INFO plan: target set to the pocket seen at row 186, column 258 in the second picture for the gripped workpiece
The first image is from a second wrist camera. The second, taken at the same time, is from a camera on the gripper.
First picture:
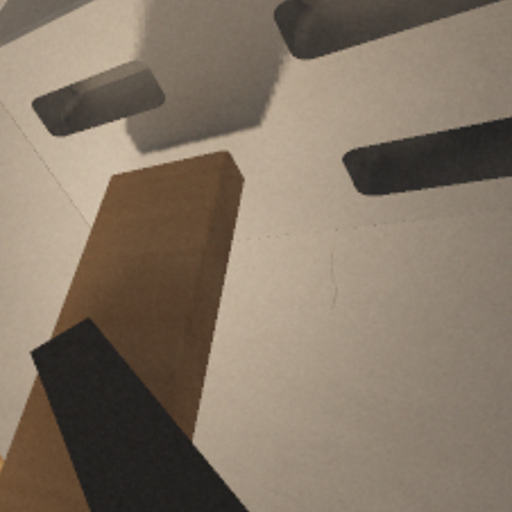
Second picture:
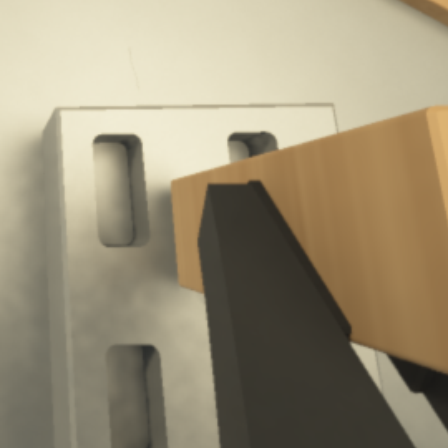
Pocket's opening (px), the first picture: (93, 102)
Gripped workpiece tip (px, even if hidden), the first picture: (173, 176)
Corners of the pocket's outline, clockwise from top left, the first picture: (27, 101), (142, 56), (170, 103), (54, 140)
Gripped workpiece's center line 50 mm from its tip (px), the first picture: (98, 435)
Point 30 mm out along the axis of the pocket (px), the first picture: (41, 216)
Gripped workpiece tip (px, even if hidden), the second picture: (193, 232)
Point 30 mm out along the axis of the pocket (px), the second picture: (336, 175)
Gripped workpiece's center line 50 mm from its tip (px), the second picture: (323, 234)
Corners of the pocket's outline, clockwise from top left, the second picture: (225, 131), (275, 131), (292, 244), (239, 245)
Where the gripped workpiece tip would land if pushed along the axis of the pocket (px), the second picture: (183, 231)
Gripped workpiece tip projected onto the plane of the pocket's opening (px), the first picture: (181, 153)
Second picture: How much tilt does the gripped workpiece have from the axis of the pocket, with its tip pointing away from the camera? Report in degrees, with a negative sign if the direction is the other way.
1
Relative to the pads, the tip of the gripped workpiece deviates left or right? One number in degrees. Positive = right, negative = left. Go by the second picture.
2
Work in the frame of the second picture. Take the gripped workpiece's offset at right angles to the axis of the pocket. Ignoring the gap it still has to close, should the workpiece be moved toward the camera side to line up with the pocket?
No
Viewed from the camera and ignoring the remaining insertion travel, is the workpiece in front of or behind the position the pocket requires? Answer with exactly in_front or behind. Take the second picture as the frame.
in_front
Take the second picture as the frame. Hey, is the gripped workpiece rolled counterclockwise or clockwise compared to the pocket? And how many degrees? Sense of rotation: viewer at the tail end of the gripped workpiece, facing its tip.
Clockwise, 1°
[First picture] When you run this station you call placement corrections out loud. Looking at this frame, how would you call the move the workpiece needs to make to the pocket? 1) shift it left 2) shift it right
1
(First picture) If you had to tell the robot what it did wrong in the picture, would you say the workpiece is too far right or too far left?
I'd say it's too far right.
